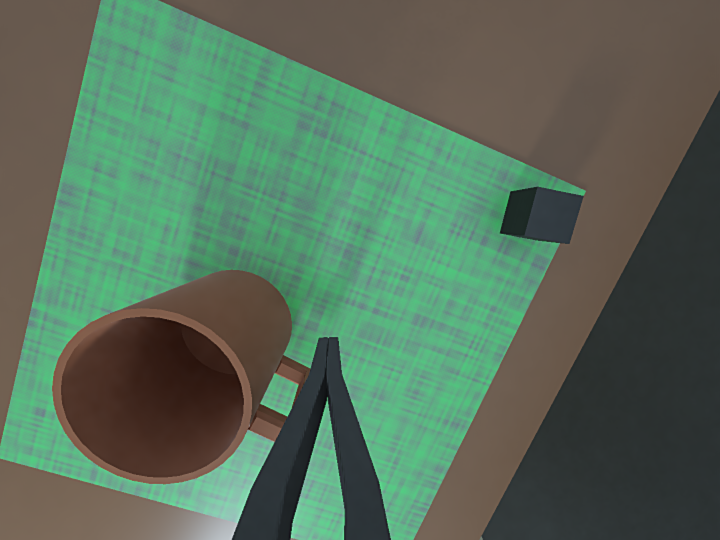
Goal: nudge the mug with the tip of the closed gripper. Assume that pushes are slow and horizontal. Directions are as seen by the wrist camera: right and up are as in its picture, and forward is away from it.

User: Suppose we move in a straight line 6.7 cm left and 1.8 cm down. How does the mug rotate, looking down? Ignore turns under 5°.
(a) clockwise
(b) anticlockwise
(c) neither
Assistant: c

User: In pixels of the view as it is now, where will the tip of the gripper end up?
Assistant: (190, 388)

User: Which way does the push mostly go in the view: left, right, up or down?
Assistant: left

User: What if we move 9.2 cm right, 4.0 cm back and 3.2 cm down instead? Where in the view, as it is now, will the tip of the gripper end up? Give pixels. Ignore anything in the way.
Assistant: (584, 473)

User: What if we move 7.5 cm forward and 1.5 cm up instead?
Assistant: (340, 301)
